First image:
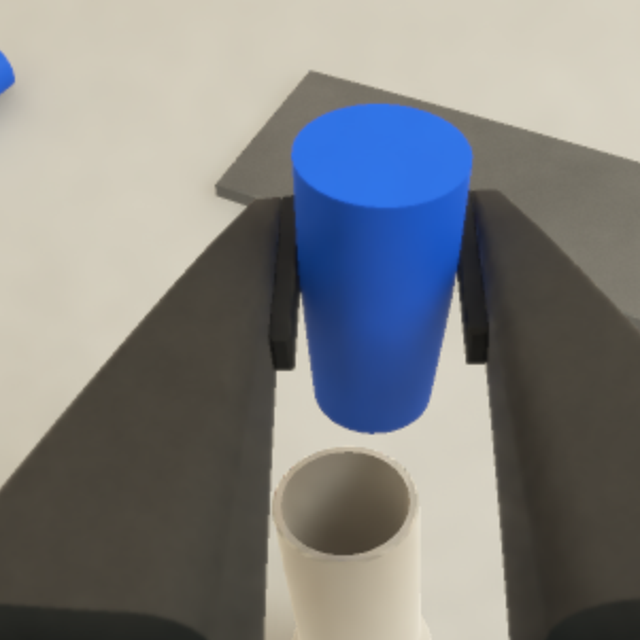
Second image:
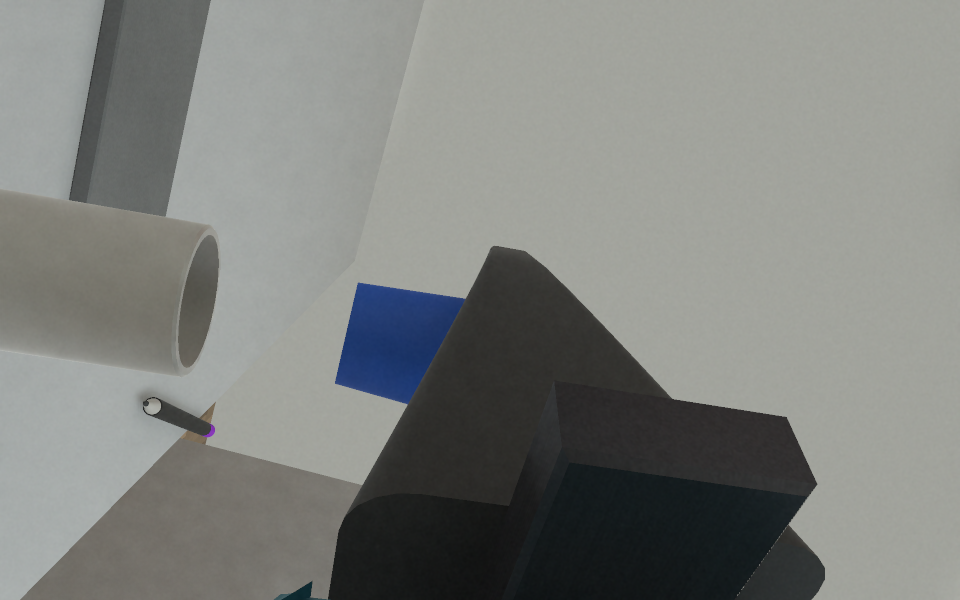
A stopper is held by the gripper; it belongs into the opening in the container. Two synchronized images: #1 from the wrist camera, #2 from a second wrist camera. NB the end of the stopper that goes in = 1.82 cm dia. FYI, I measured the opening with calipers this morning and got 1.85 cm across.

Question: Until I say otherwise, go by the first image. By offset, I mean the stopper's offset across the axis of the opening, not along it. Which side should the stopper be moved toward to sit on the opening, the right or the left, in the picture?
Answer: left

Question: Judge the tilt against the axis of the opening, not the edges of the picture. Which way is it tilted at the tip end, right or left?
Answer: left

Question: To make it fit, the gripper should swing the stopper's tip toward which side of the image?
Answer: Right

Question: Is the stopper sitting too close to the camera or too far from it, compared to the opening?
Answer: Too far

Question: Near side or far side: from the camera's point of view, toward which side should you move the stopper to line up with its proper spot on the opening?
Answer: Near side
